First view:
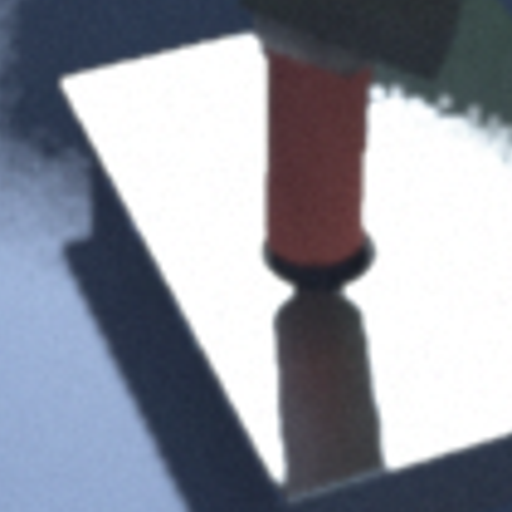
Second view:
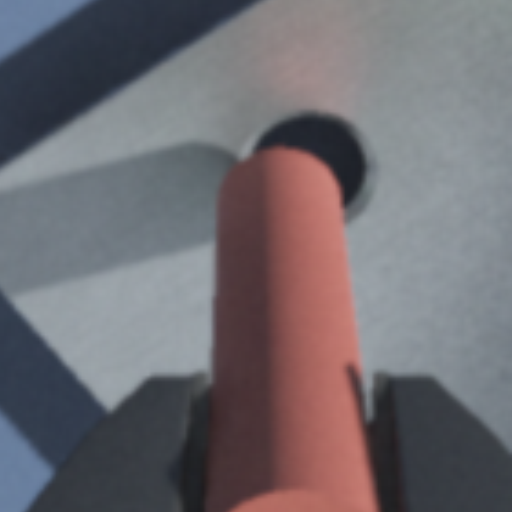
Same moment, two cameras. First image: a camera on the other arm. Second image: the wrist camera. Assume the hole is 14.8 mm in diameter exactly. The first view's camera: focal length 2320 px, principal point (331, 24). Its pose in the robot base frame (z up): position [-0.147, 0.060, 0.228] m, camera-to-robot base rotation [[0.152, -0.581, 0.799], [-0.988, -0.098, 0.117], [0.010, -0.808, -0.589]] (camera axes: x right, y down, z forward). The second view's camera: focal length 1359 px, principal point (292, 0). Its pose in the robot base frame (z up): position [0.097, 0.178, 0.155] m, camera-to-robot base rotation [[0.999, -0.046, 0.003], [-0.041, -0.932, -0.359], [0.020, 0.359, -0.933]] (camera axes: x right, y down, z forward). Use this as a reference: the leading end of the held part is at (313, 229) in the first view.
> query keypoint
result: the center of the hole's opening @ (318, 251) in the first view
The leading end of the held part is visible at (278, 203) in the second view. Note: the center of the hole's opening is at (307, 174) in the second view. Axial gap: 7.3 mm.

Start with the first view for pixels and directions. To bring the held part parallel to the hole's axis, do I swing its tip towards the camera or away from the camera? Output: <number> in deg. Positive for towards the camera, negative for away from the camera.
-1
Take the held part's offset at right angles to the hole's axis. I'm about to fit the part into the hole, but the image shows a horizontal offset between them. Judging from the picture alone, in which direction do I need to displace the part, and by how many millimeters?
Right, 0.8 mm.
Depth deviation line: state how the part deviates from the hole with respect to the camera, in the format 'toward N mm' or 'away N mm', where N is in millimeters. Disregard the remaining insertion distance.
toward 3.6 mm
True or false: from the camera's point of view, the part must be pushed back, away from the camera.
True
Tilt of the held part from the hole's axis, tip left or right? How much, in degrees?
1° left
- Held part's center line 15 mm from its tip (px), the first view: (316, 144)
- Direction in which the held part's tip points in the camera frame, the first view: [-0.03, 0.81, 0.58]
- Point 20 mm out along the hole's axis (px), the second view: (313, 261)
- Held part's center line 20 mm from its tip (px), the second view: (282, 301)
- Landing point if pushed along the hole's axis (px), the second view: (277, 173)
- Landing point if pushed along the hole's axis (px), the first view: (313, 268)
